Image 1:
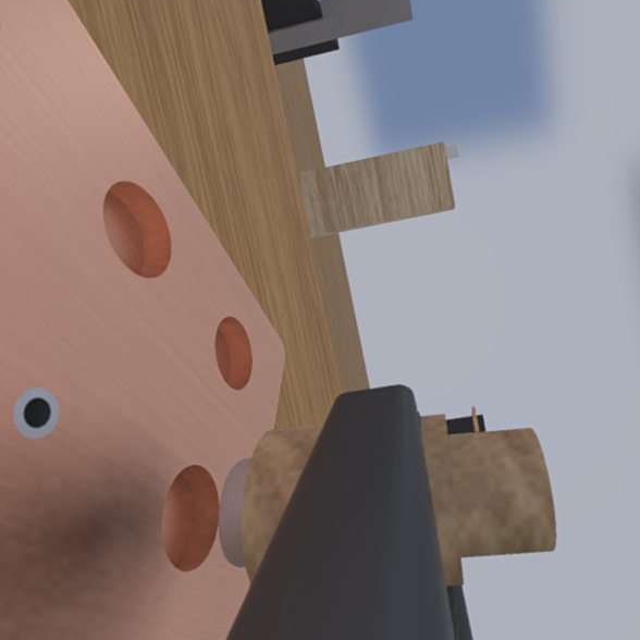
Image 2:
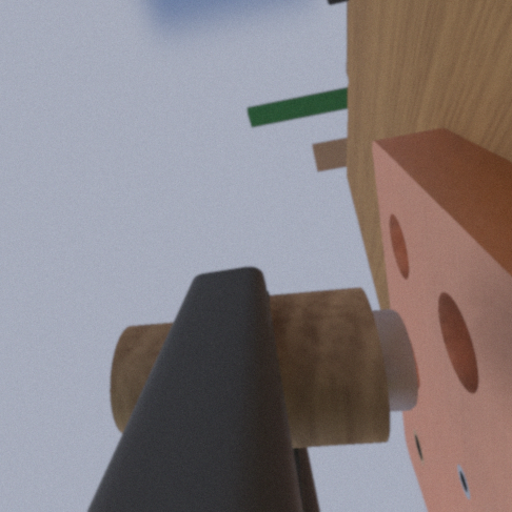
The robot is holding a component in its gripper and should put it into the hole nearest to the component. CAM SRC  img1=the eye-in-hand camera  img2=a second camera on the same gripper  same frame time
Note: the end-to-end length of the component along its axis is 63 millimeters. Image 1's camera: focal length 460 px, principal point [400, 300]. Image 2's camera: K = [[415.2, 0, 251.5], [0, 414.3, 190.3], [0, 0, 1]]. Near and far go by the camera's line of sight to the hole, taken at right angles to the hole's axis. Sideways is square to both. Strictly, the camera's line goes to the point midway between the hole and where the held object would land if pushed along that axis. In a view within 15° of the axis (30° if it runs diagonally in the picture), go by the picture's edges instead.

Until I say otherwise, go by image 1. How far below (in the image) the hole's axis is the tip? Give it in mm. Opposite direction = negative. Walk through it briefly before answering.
Tip at [240, 510], hole at [193, 515]
Gap along the axis ≈ 12.1 mm
Pushed straight in, it lands at [188, 517]
Its miss has a component of 1.2 px toward the bottom of the picture
Scale that way ≈ 5.03 px/mm
Offset = 1.2 / 5.03 = 0.2 mm
=> 0.2
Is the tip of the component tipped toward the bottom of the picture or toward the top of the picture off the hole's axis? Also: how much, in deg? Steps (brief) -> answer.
Tip at [240, 510]
50 mm back along its center line: [476, 491]
If it were straight, that would be at [474, 479]
The difference has a component of 12.1 px toward the bottom of the picture
At about 5.34 px/mm, that's 12.1 / 5.34 = 2.3 mm
Its tail end leans asin(2.3 / 50) = 3° that way, so its tip points toward the top of the picture
=> Up, 3°
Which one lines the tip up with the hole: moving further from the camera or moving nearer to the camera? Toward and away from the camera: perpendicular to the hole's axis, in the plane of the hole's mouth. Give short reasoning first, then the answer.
Image 1: tip at [240, 510], hole at [193, 515]
Image 2: tip at [402, 357], hole at [456, 340]
Let g be the gap along the axis, d the offset away from image 1's camera, and s the offset downward in image 1
s ≈ 0.2 mm
In image 1 it looks 9.2 mm out along the axis: 0.85 g + 0.53 d = 9.2
In image 2 it looks 1.9 mm across the axis (down is positive): -0.94 d + 0.34 s = 1.9
Solving: g = 12.0 mm, d = -1.9 mm
=> Further
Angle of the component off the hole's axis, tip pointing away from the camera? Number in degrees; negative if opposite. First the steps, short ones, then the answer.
If it were straight, the component would be seen about 62° from end-on
It's seen about 67° from end-on
Its tail end leans 67 - 62 = 5° further from the camera, so its tip points nearer to the camera
=> -5
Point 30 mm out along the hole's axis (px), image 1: [324, 498]
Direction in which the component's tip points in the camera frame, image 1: [-0.99, 0.11, 0.07]
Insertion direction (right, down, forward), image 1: [-0.98, 0.18, 0.11]
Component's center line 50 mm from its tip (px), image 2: [184, 373]
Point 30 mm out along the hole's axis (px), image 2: [321, 358]
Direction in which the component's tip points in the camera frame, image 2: [0.99, -0.10, -0.07]
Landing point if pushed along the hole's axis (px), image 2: [458, 350]
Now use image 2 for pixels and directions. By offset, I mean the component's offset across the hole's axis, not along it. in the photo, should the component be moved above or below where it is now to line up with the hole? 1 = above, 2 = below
1
